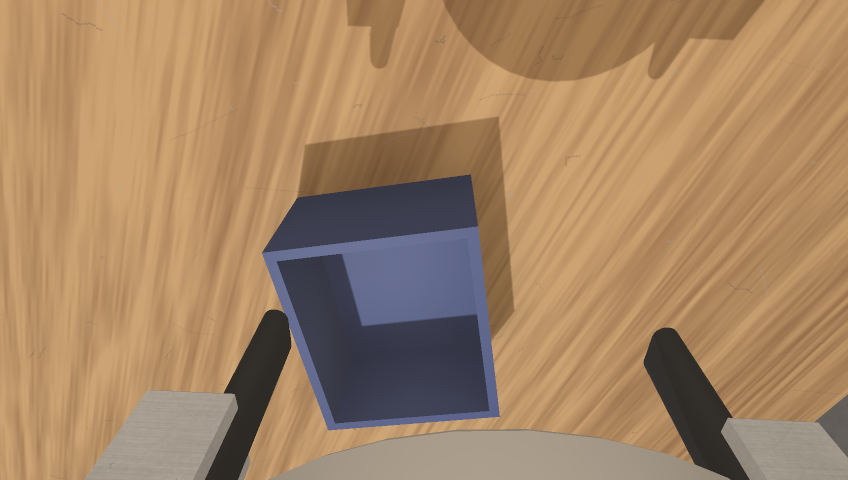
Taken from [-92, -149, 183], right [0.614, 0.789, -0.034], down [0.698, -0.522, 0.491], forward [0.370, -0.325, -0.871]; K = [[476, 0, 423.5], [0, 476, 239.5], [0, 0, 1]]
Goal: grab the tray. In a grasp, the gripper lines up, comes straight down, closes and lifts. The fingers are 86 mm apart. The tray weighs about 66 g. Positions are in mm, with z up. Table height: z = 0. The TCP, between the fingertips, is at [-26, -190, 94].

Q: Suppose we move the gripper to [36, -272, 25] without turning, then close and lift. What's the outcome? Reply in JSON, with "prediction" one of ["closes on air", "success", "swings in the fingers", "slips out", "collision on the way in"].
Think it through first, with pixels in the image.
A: Open fingertips: [304, 395] and [486, 403]
Their height above the table: 25 mm
Way in: clear.
The fingers overlap it by 21 mm from their tips.
They meet a corner or a slope.
That's too steep for friction to hold.
Answer: {"prediction": "slips out"}

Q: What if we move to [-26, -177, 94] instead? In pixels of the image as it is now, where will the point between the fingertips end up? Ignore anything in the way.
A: [514, 310]

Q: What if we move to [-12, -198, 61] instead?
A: [467, 307]

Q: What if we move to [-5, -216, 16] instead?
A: [437, 270]

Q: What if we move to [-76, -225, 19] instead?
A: [301, 158]
